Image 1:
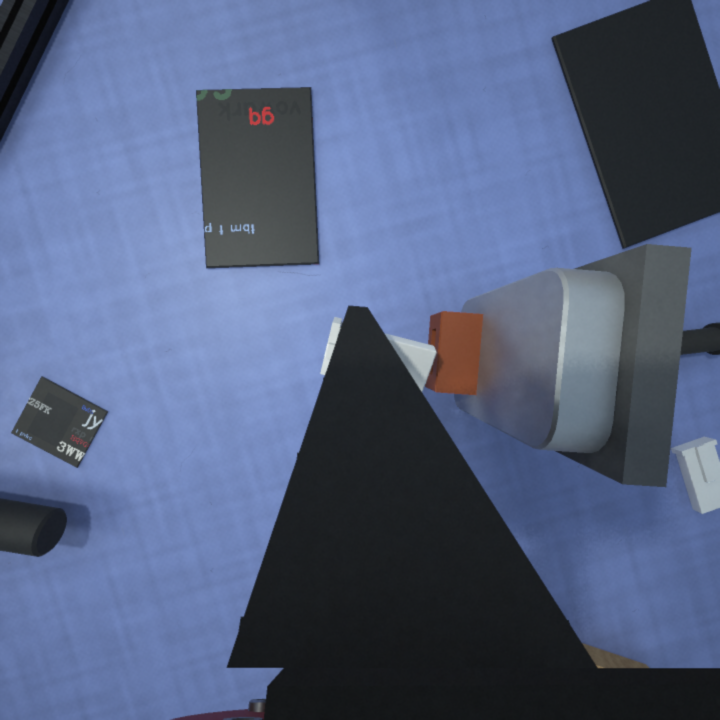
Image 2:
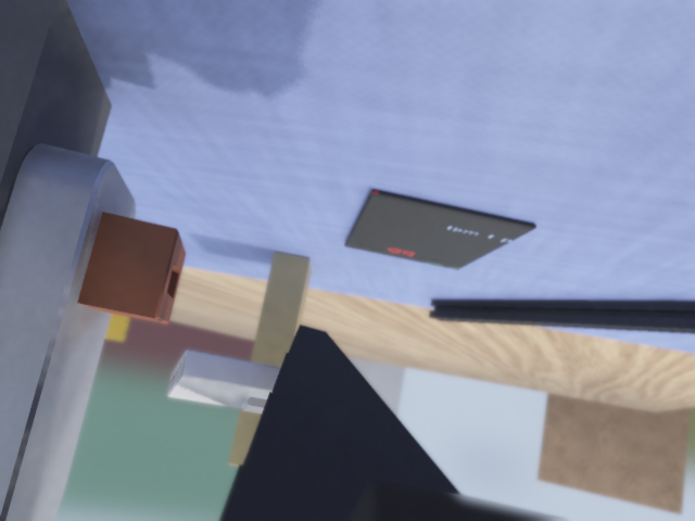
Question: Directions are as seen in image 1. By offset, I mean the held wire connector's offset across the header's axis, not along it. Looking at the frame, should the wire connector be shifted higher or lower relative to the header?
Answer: Higher

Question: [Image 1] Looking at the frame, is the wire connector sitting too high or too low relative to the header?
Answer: Too low

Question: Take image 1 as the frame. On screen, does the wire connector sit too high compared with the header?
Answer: No

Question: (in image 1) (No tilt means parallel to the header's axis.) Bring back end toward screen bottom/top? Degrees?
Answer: Toward screen bottom, 10°

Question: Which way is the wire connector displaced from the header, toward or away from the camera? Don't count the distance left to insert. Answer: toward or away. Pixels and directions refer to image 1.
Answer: toward
